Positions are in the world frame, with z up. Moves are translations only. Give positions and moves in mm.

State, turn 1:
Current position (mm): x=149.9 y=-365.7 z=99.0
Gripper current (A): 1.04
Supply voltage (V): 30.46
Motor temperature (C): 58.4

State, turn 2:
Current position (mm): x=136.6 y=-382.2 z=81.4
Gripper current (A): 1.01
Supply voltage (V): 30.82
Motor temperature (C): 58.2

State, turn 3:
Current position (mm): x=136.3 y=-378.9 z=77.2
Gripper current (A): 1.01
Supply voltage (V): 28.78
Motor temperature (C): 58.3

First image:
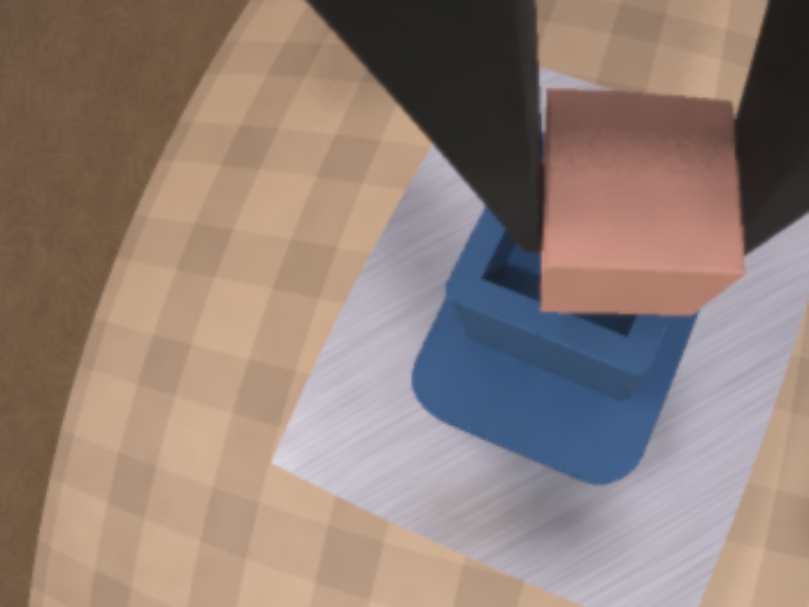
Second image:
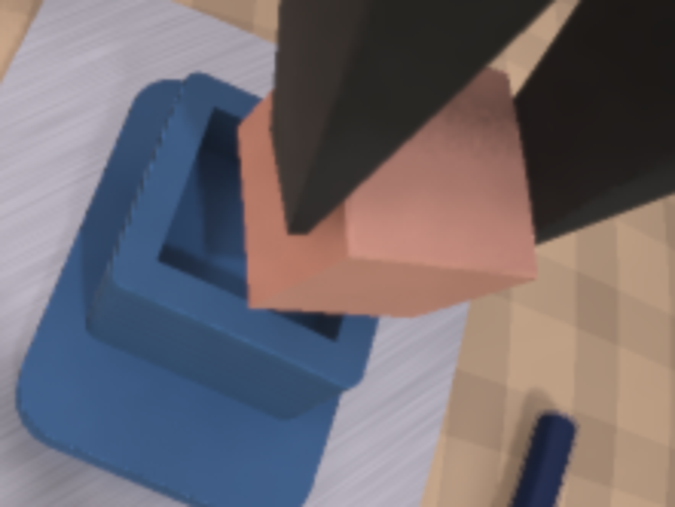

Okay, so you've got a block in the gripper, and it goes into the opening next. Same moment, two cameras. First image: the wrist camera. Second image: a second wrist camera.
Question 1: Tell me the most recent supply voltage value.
28.78 V
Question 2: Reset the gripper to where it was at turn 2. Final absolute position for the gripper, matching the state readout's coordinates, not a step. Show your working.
Now at x=136.3 y=-378.9 z=77.2
Move by x=0.3 y=-3.3 z=4.2
x: 136.3 + 0.3 = 136.6
y: -378.9 - 3.3 = -382.2
z: 77.2 + 4.2 = 81.4
Answer: x=136.6 y=-382.2 z=81.4
